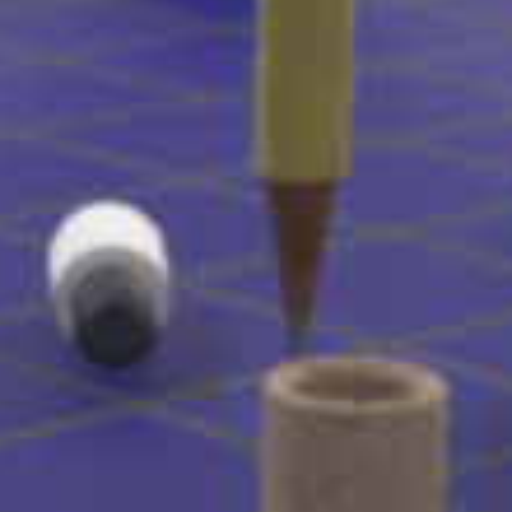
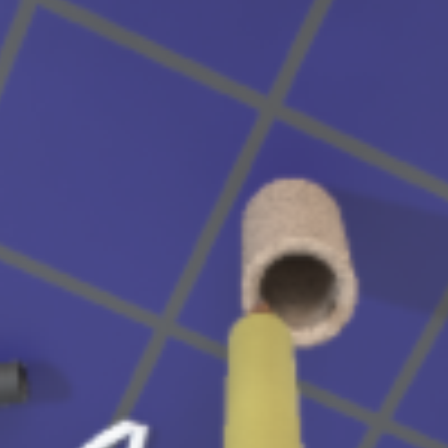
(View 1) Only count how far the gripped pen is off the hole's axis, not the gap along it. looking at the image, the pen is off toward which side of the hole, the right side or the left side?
the left side
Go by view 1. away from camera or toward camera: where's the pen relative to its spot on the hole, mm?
away from camera, 1.6 mm
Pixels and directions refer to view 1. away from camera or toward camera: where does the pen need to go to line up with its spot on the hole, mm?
toward camera, 1.6 mm
